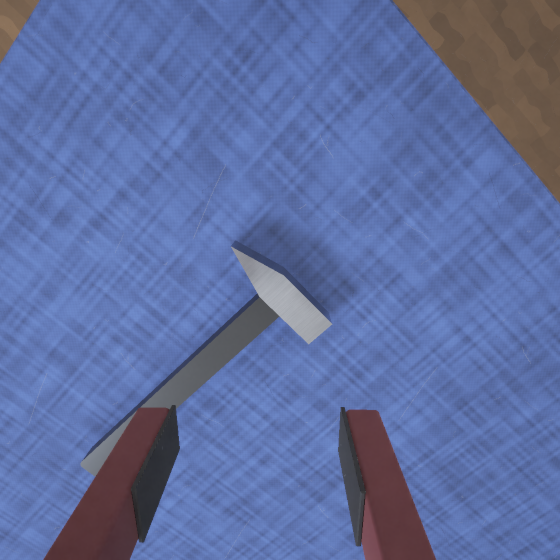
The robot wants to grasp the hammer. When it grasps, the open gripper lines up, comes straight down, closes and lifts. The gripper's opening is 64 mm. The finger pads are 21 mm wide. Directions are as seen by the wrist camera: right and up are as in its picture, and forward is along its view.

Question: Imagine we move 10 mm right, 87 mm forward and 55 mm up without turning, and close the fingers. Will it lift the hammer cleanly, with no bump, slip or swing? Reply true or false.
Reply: true

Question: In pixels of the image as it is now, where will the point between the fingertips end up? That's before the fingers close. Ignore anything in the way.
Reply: [282, 286]
